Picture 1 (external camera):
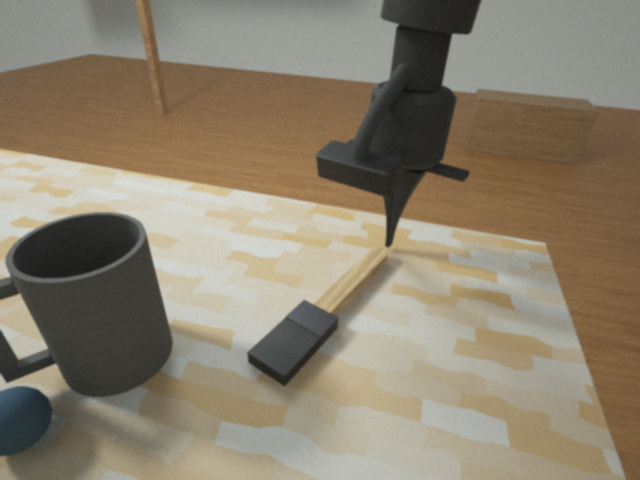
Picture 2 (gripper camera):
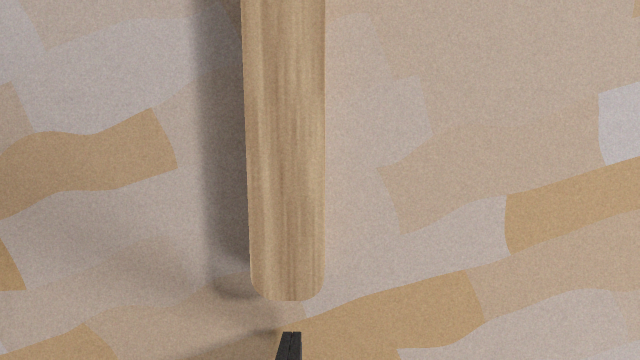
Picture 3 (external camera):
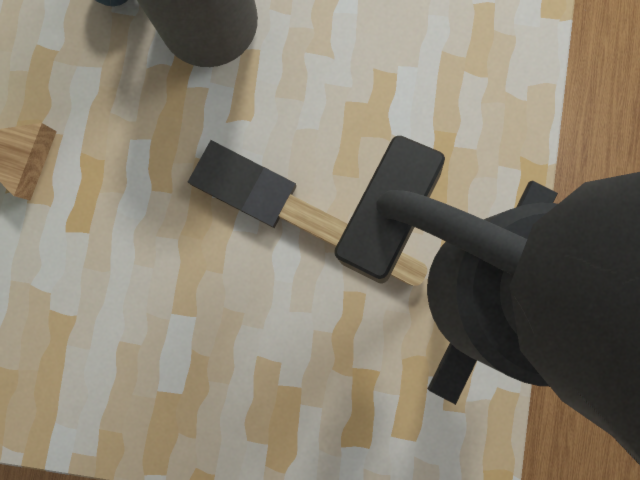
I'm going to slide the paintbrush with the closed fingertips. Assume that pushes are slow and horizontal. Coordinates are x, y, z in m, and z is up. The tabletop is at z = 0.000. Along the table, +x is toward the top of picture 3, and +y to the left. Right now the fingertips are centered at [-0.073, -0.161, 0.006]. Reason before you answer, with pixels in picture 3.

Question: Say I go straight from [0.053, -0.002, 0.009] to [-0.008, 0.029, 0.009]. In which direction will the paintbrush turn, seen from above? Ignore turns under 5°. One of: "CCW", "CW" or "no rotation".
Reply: Center of mass: [293, 210]
Path: [228, 117] to [183, 198]
Looking along the push, its line passes 0.076 m right of the center of mass.
Pushing on the right turns it counterclockwise.
Answer: CCW
